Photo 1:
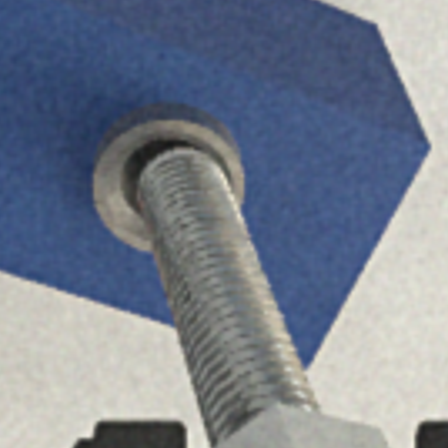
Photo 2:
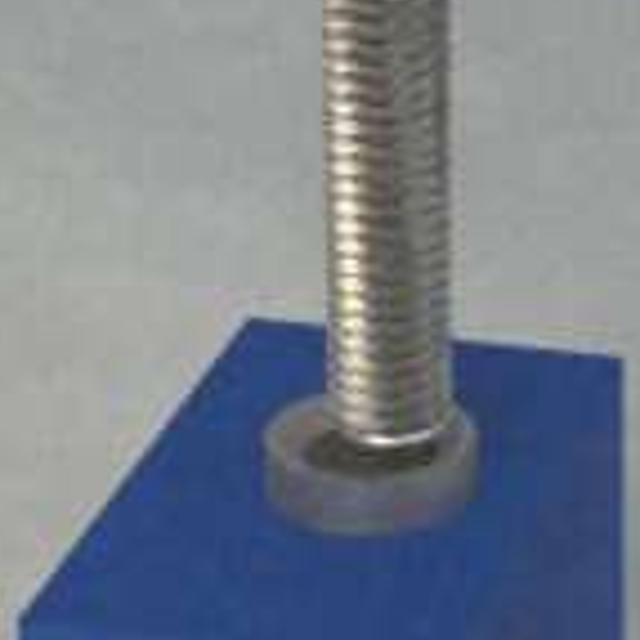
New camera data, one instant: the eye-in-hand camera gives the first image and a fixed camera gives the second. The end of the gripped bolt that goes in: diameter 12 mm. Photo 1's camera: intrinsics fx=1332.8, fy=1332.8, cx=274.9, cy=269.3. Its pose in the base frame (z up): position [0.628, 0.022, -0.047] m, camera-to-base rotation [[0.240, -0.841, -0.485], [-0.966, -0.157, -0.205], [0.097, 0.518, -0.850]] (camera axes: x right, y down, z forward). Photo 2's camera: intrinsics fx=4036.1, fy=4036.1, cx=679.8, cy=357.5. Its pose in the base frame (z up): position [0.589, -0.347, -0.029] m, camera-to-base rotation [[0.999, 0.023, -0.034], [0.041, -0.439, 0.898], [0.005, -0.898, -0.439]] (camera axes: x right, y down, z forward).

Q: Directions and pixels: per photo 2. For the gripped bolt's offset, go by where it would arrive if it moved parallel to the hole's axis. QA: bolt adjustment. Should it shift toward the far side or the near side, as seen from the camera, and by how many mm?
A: Far side, 1 mm
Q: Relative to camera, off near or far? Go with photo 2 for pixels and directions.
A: Near
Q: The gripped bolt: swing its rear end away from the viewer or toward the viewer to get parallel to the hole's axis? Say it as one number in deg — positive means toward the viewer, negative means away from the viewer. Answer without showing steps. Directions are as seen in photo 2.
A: -7
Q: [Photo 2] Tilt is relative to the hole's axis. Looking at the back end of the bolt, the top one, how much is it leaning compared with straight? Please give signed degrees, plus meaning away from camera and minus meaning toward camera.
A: -7°
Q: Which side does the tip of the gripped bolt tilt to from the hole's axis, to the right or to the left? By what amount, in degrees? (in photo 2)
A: 1° left
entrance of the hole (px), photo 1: [169, 188]
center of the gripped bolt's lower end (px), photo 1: [180, 186]
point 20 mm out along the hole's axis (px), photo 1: [173, 264]
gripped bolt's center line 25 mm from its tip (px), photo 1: [214, 283]
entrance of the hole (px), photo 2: [371, 434]
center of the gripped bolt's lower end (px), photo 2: [390, 415]
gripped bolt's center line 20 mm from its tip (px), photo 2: [388, 238]
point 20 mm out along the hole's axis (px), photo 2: [365, 247]
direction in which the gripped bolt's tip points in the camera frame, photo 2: [-0.03, 0.84, 0.54]
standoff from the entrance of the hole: 3 mm
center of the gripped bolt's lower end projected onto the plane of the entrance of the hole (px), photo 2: [390, 440]
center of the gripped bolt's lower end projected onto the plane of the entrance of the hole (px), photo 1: [179, 177]
